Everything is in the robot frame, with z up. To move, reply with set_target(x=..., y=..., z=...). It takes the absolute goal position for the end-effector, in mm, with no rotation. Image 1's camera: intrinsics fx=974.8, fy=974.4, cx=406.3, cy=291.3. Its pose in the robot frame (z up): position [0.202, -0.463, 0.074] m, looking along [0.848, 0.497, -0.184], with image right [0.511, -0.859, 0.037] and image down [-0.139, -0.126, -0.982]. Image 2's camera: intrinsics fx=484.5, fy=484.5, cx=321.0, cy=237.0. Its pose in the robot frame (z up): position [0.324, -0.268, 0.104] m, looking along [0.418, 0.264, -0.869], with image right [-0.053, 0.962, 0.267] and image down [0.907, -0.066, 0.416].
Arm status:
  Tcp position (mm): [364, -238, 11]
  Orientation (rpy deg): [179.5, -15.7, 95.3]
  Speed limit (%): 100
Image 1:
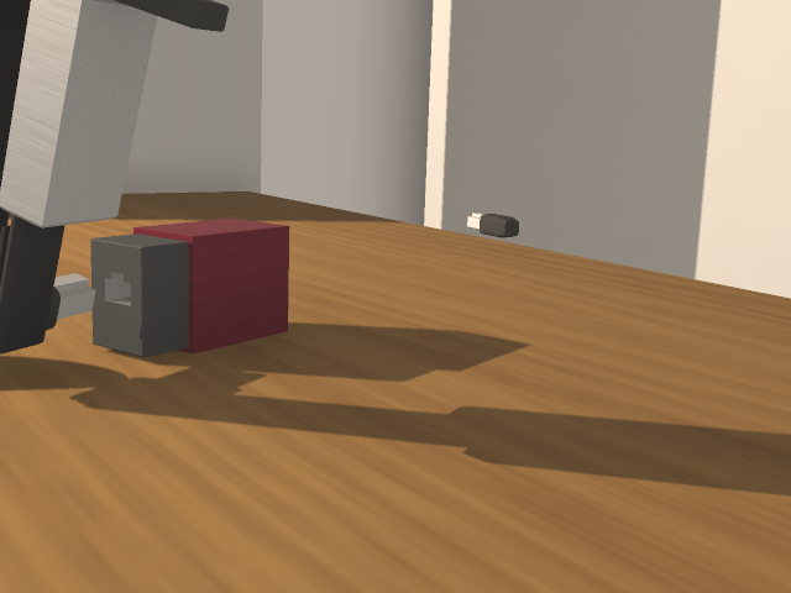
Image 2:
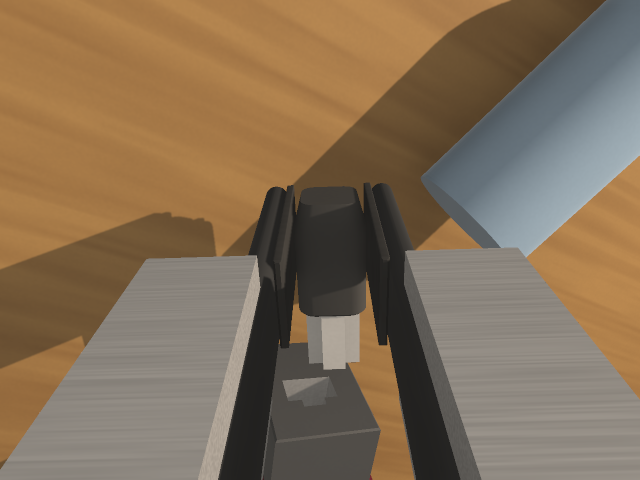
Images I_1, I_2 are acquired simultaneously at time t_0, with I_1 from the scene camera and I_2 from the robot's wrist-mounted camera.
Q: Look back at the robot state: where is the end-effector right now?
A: [364, -238, 11]
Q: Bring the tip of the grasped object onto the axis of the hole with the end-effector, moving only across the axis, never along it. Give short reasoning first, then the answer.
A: Now at [364, -238, 11]
Move by [0, -5, 0]
x: 364 + 0 = 364
y: -238 - 5 = -243
z: 11 + 0 = 11
Answer: set_target(x=364, y=-243, z=11)
